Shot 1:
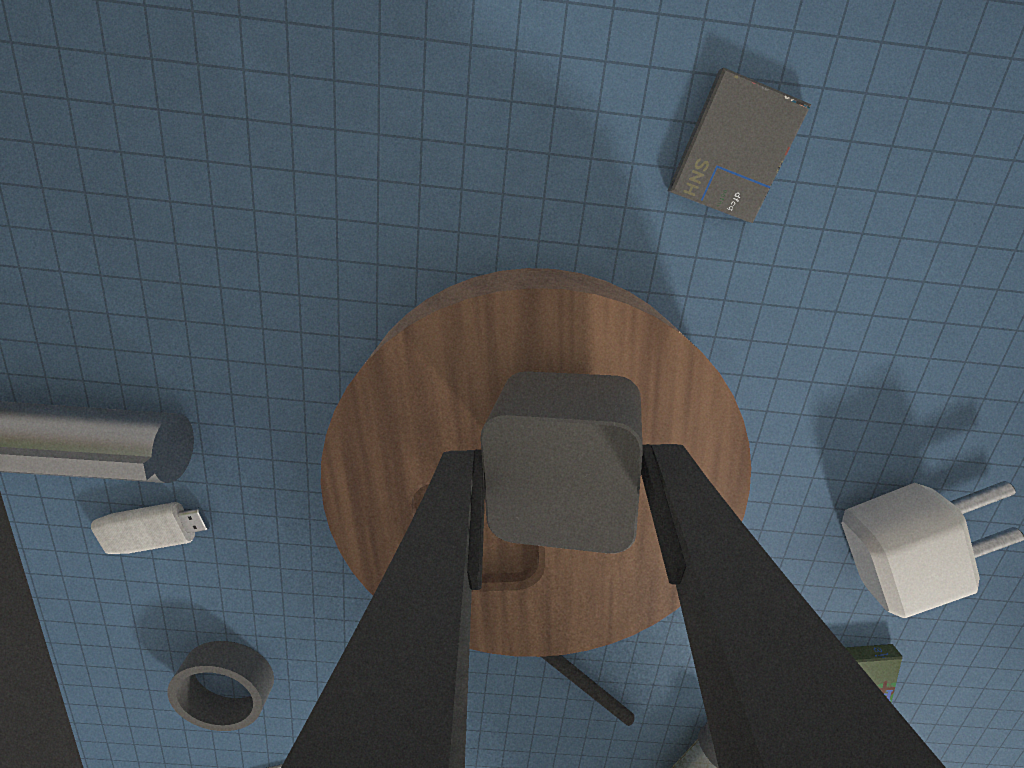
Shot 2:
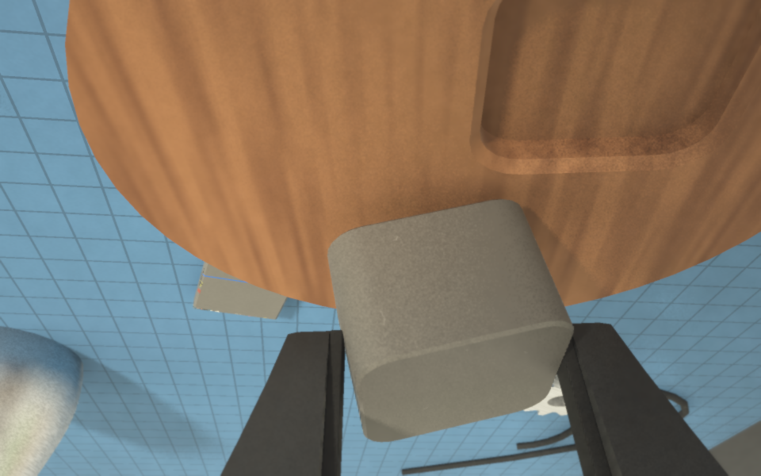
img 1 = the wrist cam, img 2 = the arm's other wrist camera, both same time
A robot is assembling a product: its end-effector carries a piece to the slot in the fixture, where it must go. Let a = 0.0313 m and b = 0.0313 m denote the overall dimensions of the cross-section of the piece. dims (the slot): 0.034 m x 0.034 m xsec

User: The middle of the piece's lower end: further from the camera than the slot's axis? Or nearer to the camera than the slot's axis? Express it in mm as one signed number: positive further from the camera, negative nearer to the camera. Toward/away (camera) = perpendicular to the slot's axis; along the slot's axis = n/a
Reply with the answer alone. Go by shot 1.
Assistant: -35
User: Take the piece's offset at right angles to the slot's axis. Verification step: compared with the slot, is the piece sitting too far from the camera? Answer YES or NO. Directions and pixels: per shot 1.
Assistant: NO
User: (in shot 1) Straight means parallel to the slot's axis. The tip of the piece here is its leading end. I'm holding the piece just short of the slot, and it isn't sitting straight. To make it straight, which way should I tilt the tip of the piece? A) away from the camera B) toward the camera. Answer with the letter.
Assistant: A
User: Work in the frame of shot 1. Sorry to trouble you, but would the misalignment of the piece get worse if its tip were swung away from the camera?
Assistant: No
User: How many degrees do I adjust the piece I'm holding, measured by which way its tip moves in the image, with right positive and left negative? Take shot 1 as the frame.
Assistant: -12°
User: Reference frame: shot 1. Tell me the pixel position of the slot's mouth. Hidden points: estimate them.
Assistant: x=476, y=538
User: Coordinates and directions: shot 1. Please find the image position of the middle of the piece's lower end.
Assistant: x=570, y=433
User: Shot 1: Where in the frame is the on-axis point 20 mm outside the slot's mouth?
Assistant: x=471, y=592
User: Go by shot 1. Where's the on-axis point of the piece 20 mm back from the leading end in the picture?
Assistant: x=560, y=481
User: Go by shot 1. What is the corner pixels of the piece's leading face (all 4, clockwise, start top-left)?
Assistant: x=505, y=371, x=639, y=377, x=632, y=491, x=510, y=480
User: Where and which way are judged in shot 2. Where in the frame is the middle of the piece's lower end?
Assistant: x=424, y=267
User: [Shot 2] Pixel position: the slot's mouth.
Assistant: x=618, y=84
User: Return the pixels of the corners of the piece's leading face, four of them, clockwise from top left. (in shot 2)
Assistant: x=326, y=233, x=522, y=193, x=501, y=294, x=342, y=329
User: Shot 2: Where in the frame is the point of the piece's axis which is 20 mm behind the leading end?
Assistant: x=458, y=375
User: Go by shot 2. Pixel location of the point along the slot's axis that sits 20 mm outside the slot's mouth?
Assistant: x=652, y=211
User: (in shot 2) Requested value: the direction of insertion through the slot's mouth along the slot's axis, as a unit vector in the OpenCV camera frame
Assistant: [-0.02, -0.85, 0.53]
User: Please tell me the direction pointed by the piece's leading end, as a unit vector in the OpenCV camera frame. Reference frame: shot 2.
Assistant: [-0.22, -0.80, 0.56]
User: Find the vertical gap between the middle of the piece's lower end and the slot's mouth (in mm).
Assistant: 7 mm
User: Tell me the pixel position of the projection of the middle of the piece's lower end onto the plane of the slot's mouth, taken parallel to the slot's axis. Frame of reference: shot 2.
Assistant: x=422, y=234
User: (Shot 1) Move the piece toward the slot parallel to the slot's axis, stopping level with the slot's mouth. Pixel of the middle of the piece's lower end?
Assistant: x=567, y=420
